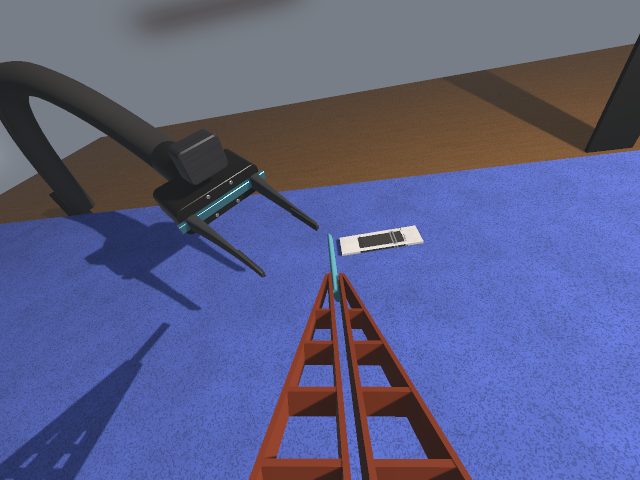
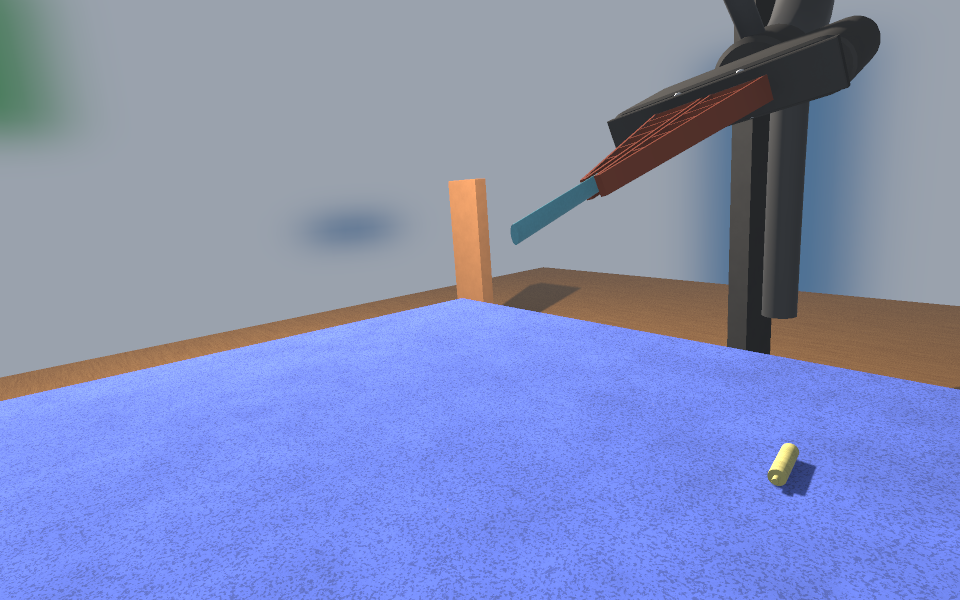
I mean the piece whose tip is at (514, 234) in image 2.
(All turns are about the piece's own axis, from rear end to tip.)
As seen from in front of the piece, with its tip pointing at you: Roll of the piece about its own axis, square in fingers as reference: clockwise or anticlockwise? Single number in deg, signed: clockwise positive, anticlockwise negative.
19
